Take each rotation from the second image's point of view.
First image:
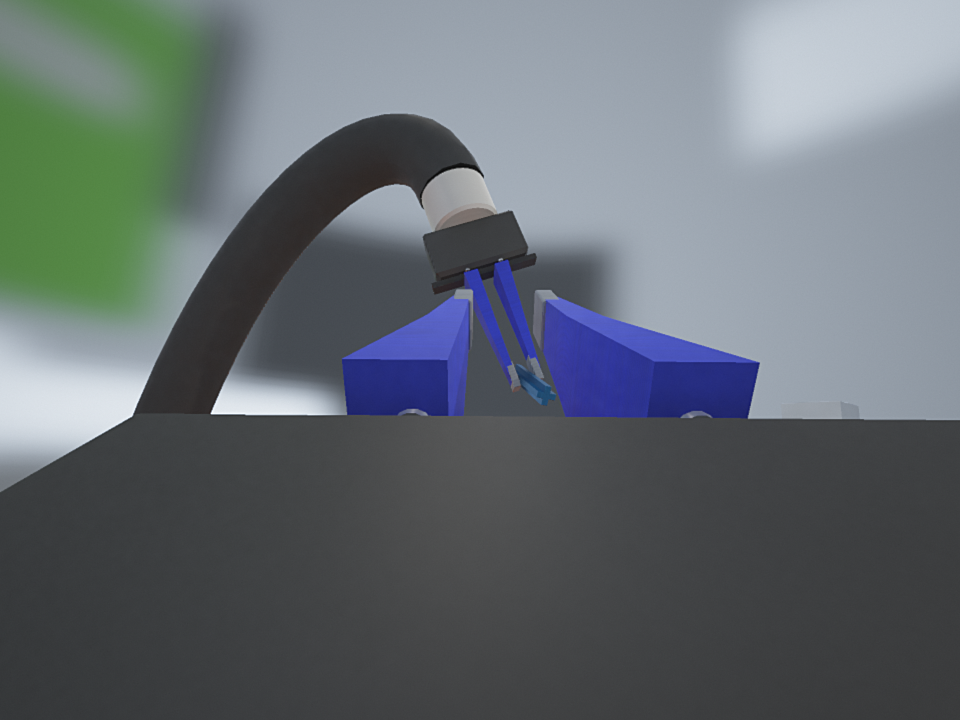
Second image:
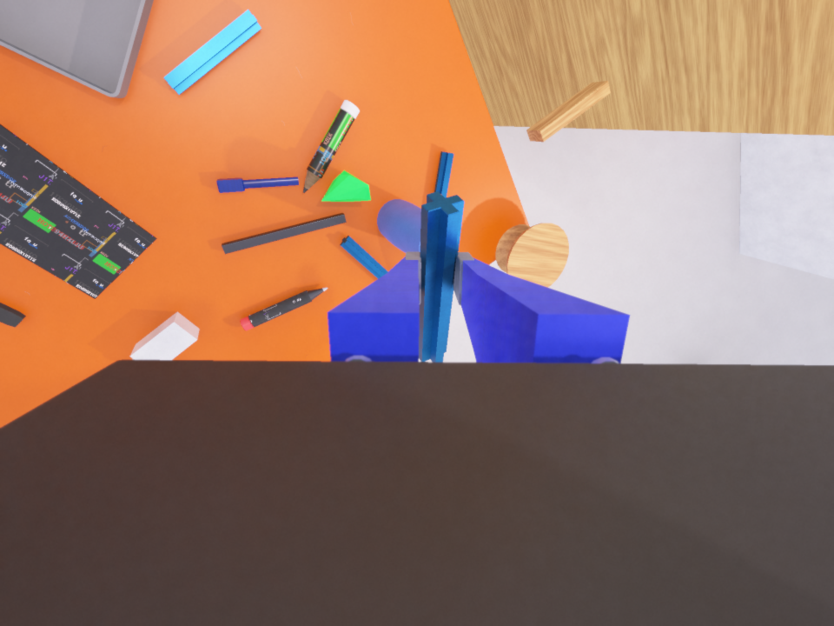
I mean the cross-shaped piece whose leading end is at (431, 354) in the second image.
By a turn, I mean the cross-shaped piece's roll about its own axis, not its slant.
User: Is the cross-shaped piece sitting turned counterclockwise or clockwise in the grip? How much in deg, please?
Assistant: Counterclockwise, 29 degrees
